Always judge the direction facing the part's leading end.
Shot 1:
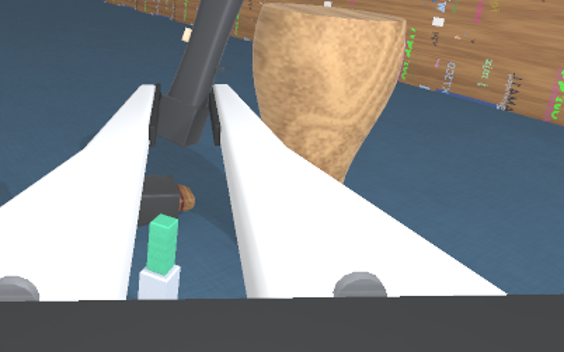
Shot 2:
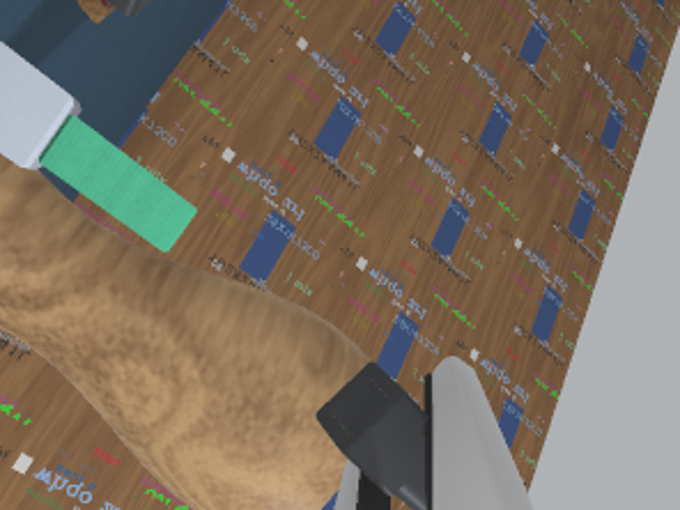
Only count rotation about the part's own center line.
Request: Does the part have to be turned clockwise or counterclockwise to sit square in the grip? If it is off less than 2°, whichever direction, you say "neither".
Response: Clockwise
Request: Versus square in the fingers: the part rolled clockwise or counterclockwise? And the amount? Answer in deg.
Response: Counterclockwise, 23°
